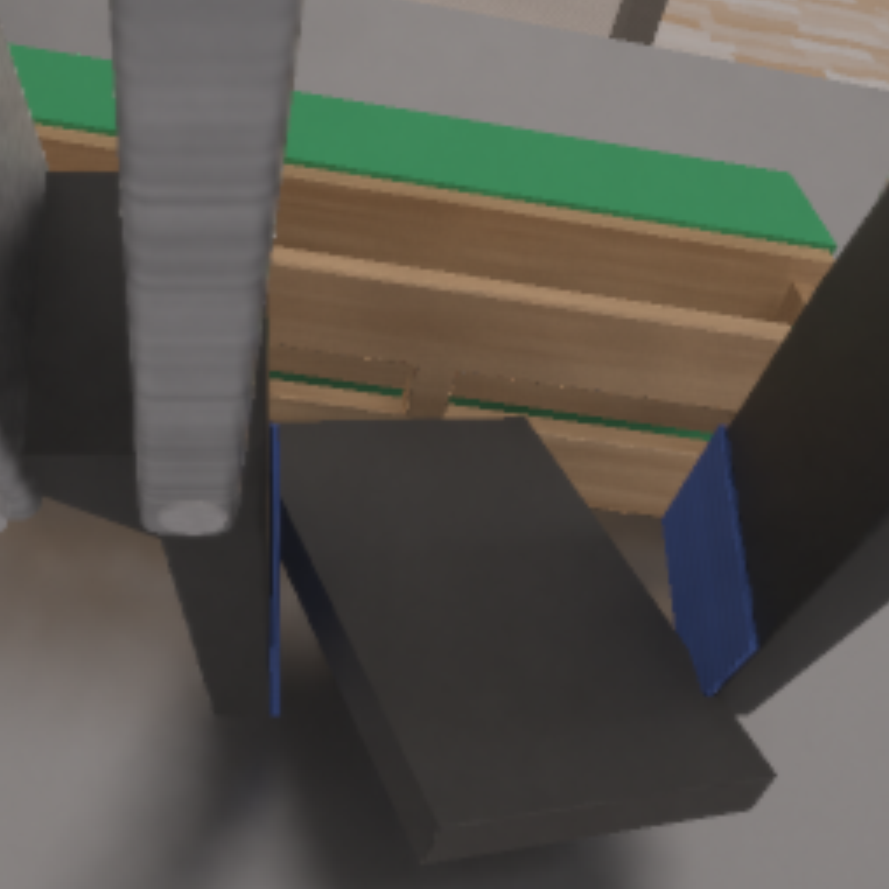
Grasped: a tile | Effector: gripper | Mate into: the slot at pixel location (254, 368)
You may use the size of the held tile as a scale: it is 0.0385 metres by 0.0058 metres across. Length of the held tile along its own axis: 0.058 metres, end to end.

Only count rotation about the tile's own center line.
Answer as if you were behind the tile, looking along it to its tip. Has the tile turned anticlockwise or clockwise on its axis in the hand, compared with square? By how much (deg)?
clockwise, 13.7°
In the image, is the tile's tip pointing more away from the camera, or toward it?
away
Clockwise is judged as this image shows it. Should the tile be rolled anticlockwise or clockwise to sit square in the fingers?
anticlockwise
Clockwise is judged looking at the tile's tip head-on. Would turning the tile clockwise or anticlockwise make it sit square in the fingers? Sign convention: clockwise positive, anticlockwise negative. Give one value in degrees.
13.7
